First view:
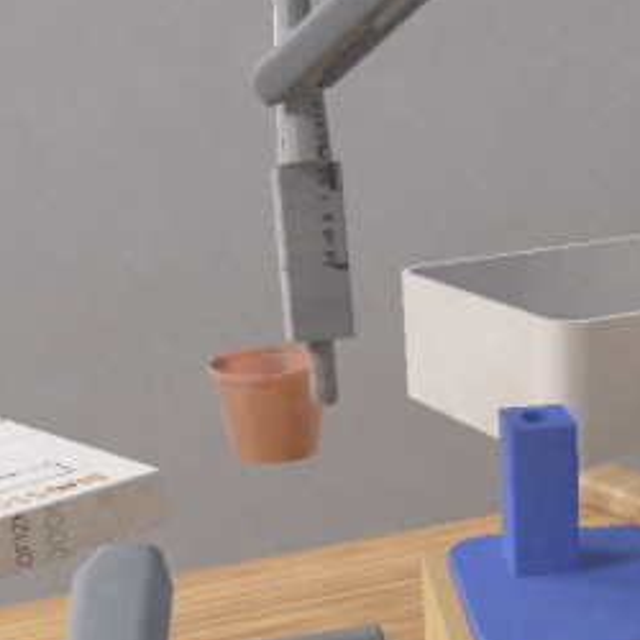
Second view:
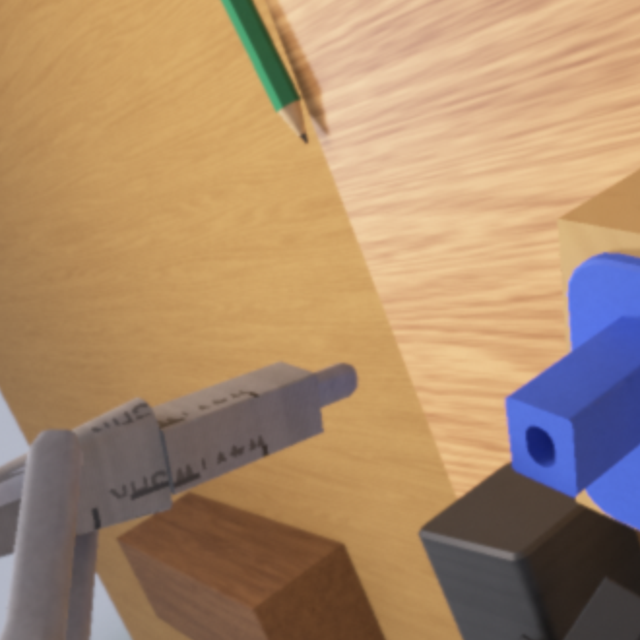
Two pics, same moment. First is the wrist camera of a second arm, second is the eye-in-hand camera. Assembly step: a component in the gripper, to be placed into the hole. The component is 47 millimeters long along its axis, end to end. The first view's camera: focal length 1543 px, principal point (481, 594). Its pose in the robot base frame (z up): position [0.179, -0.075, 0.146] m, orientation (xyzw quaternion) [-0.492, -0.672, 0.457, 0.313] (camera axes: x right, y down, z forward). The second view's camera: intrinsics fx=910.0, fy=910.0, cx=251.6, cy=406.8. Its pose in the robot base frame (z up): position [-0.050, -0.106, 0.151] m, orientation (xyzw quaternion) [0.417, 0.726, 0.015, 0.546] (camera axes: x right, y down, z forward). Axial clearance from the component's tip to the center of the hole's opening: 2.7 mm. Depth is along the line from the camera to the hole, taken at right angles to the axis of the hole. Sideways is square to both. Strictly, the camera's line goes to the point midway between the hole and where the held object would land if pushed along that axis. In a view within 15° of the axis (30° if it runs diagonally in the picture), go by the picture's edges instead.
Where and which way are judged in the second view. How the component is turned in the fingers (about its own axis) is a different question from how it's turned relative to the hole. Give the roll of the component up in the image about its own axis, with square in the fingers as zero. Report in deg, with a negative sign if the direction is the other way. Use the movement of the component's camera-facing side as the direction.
31
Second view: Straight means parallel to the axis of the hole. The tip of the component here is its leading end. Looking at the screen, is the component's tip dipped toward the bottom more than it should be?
Yes
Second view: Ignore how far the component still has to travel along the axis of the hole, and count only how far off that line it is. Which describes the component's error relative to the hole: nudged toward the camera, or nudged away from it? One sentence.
It's nudged away from the camera.
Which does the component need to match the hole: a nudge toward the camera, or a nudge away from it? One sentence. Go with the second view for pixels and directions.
It needs a nudge toward the camera.
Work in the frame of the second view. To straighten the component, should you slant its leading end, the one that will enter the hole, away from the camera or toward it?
toward
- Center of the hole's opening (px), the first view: (537, 416)
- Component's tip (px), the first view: (325, 404)
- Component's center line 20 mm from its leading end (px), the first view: (309, 217)
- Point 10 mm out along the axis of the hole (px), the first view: (535, 328)
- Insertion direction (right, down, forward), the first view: [0.03, 0.92, 0.39]
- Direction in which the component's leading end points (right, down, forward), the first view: [0.06, 0.98, 0.21]
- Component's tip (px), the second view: (351, 376)
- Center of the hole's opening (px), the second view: (540, 446)
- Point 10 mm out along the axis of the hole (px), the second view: (467, 502)
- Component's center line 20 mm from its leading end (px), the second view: (199, 436)
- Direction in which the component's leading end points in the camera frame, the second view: [0.81, -0.31, 0.49]
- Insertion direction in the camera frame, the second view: [0.78, -0.48, 0.40]
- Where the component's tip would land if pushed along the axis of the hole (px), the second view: (369, 365)
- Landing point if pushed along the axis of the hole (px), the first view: (327, 428)
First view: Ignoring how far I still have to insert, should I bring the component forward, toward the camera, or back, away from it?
I should bring it back.
